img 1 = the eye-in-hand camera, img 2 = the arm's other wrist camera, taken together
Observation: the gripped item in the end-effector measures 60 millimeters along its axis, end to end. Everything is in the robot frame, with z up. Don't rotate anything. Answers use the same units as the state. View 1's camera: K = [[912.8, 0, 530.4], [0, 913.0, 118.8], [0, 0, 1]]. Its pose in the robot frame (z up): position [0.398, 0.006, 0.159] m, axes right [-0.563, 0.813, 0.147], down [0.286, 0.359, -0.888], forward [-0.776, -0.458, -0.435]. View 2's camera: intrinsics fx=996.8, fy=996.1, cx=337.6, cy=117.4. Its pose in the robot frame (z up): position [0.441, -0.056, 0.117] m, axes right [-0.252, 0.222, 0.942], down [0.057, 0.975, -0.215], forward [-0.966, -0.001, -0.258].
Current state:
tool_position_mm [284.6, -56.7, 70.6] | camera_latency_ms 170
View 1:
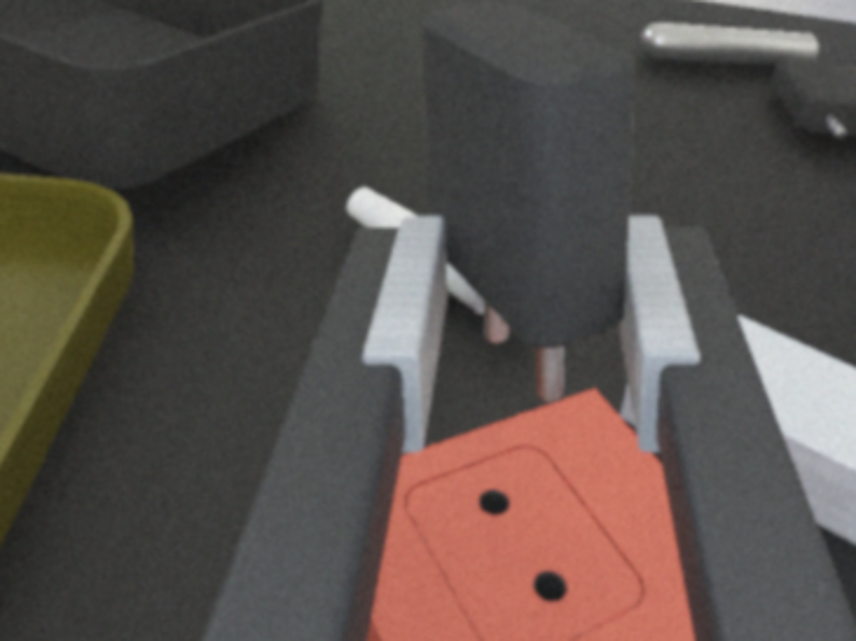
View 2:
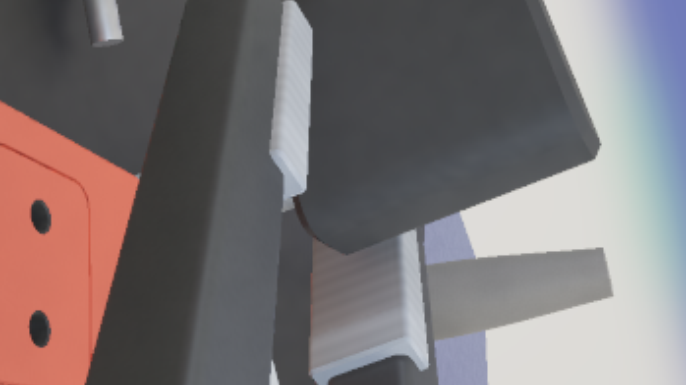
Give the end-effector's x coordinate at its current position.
284.6 mm
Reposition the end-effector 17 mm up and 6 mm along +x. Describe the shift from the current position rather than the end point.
[6.0, 0.0, 17.0]
